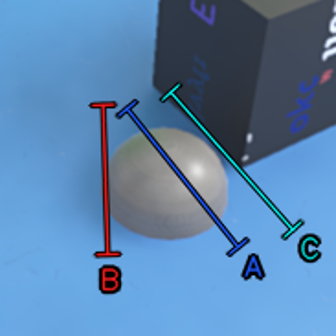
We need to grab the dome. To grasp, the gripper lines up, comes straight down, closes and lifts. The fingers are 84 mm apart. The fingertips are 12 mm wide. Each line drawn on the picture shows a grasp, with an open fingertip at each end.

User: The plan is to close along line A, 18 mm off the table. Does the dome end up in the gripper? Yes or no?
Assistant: No
